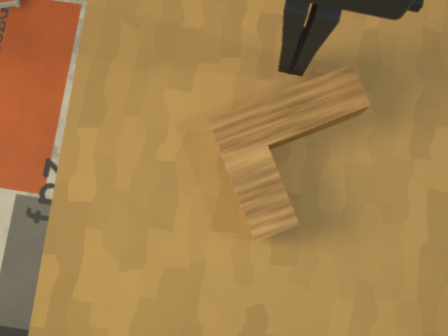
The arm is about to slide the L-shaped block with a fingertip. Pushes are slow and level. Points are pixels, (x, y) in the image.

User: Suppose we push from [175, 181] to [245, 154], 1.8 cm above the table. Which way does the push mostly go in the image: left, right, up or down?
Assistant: right

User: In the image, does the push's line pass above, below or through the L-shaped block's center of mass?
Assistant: Through it

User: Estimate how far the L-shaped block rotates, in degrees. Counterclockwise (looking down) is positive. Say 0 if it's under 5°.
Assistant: 0
